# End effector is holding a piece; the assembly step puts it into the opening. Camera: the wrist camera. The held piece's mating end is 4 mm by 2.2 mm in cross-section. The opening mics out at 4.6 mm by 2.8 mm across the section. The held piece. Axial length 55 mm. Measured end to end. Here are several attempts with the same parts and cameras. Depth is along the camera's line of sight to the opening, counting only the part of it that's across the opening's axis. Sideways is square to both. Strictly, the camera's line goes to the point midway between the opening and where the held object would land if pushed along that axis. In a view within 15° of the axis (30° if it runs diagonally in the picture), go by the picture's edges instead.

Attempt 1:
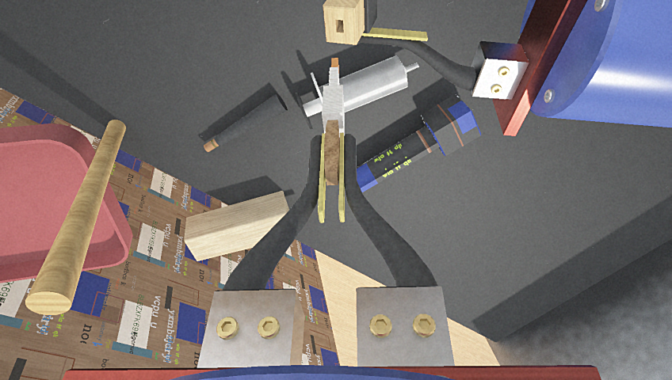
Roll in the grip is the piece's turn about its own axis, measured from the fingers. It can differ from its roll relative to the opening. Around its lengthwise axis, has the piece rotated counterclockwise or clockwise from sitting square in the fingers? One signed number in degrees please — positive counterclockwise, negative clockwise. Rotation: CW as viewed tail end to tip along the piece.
0

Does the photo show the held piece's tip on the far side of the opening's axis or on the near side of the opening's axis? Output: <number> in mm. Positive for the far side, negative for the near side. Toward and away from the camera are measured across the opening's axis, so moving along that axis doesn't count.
9.3

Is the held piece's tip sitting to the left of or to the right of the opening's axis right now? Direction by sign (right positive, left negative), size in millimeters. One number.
5.1

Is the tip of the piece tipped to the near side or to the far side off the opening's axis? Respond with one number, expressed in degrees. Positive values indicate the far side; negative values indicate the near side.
9

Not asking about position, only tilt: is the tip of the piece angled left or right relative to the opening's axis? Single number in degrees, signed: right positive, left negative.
-15

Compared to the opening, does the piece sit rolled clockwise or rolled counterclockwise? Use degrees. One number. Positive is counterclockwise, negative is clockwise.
0
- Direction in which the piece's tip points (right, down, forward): [0.02, -0.76, 0.65]

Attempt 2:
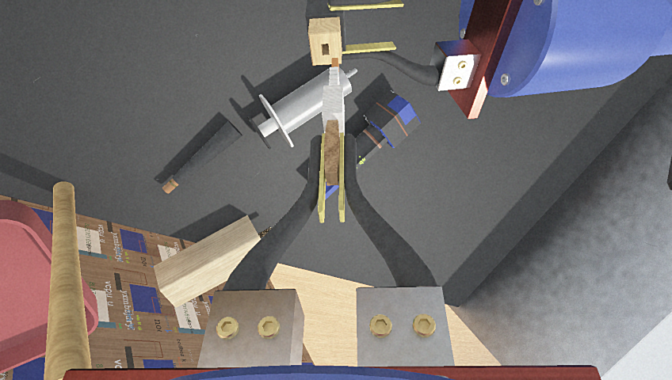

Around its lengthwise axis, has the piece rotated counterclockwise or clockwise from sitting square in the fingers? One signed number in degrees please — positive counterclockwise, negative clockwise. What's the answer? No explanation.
0

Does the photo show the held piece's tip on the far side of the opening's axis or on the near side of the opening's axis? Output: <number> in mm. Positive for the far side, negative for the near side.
-0.8

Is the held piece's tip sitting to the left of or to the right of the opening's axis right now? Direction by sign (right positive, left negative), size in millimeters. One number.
3.9

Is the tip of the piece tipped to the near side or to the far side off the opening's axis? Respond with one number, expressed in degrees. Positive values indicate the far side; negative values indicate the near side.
0

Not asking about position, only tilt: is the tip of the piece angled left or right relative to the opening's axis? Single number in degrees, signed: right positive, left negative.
0

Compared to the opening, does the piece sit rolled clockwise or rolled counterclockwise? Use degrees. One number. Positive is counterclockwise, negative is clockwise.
0
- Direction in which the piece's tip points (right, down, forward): [0.02, -0.76, 0.64]

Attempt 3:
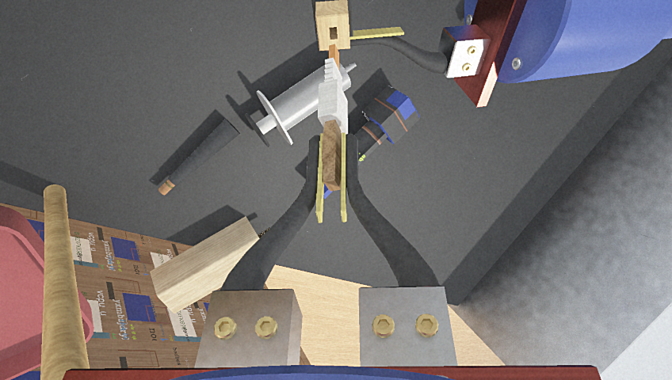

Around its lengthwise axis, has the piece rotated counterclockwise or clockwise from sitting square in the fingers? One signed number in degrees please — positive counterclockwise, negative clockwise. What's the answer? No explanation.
15

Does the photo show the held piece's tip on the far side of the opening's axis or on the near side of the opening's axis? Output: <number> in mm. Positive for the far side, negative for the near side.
1.3

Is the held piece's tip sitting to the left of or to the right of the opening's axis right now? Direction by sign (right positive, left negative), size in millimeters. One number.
0.1

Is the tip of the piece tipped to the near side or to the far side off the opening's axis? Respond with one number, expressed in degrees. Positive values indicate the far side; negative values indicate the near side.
-9

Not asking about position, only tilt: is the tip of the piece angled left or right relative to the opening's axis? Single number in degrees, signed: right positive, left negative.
2

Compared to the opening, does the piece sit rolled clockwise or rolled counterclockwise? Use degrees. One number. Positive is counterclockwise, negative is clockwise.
15
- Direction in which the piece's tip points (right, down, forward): [0.01, -0.85, 0.52]

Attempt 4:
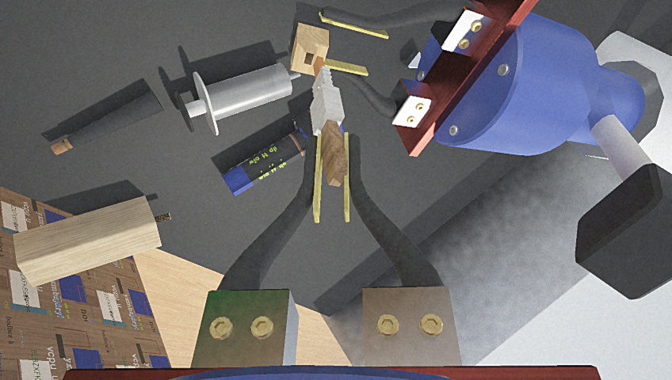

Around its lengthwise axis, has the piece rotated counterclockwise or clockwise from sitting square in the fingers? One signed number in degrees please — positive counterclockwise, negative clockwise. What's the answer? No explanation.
-28

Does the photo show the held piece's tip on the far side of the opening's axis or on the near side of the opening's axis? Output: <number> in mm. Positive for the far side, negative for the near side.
-0.7

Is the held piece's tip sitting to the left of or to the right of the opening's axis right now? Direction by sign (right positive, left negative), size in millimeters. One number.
3.3

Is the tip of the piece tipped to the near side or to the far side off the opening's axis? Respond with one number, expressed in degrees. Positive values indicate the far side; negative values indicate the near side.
-1

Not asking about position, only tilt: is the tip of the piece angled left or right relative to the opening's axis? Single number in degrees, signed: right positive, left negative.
-7

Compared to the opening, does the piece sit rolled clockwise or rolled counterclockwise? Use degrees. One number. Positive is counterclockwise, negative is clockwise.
-8
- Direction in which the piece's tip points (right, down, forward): [-0.12, -0.77, 0.62]

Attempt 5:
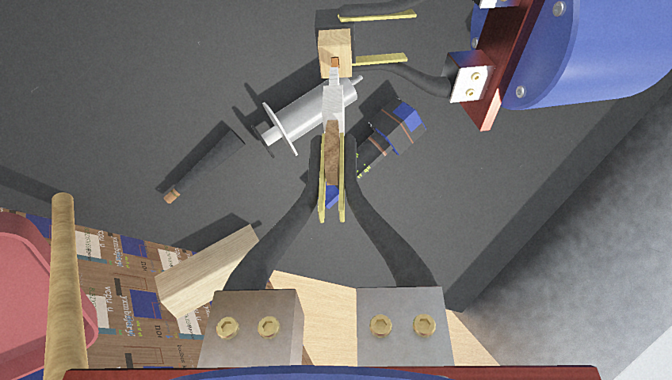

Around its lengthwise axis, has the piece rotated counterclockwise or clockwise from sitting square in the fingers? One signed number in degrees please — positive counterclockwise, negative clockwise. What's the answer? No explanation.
0

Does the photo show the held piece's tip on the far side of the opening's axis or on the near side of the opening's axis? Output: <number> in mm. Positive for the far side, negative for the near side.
0.0

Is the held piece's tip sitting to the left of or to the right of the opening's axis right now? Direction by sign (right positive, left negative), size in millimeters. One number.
0.0

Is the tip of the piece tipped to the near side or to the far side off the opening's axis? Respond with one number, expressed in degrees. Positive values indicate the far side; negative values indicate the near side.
0

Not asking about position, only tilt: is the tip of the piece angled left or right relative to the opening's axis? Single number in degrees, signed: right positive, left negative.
0

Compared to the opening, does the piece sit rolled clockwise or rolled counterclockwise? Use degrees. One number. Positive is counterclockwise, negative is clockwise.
0
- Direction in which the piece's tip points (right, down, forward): [0.02, -0.76, 0.65]

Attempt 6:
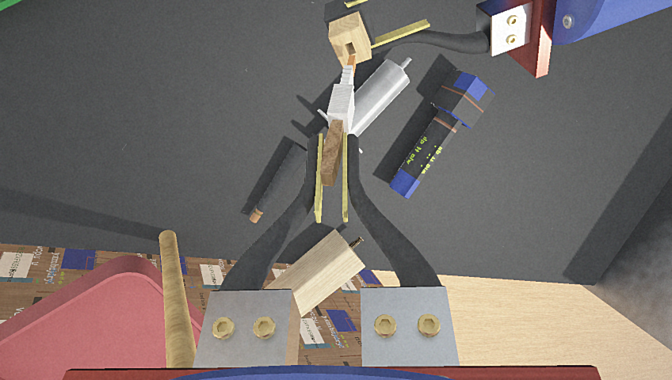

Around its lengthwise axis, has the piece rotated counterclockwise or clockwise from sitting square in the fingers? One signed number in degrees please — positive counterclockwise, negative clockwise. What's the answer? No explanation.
0

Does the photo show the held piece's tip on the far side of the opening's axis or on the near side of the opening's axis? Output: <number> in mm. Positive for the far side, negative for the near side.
2.3

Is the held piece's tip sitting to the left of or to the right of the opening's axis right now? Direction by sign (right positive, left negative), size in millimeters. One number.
0.7

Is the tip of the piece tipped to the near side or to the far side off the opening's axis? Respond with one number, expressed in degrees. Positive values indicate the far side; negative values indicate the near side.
-2

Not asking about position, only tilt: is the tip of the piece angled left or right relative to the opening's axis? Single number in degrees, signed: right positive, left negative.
8

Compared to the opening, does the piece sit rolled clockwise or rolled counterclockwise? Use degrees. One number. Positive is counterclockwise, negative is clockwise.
-18
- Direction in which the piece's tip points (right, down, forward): [0.15, -0.78, 0.61]

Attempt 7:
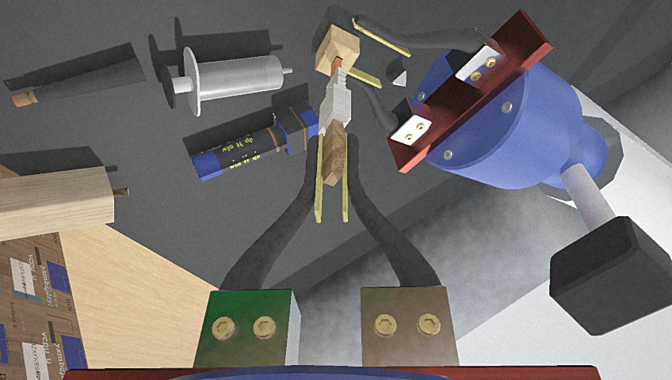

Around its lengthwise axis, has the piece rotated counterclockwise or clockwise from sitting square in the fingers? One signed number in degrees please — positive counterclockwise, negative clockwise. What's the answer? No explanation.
-32

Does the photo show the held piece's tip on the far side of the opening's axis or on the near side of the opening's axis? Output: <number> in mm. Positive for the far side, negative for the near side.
-0.2

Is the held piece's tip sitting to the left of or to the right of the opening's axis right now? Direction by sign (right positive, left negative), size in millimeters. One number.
-0.2

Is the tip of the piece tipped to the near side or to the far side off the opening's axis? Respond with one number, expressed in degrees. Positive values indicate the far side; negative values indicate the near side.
0

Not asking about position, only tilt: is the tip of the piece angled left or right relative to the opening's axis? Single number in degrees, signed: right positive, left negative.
0

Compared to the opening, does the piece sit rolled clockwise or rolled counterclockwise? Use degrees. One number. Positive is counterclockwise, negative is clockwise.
0
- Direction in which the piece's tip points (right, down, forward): [0.02, -0.76, 0.64]

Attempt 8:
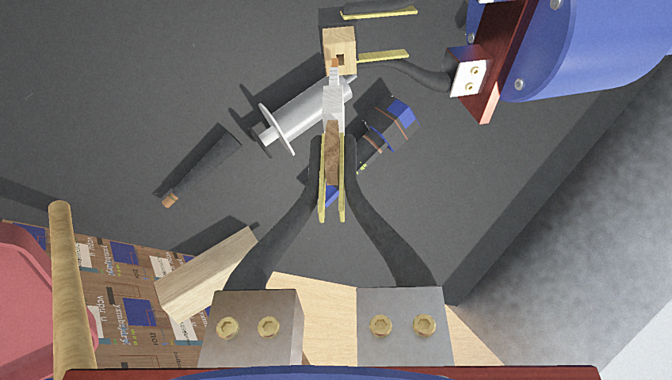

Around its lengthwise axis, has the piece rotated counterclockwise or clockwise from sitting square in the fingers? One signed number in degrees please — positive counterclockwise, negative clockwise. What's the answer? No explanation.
0

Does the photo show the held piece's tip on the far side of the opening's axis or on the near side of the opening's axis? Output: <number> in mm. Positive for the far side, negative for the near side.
-0.4

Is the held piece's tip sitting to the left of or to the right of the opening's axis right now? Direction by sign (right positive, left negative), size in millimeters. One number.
-1.8

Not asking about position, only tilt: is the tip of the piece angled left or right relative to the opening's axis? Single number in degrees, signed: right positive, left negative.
3

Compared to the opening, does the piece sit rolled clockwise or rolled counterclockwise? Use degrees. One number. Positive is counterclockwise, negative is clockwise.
0
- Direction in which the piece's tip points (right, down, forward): [0.02, -0.76, 0.65]
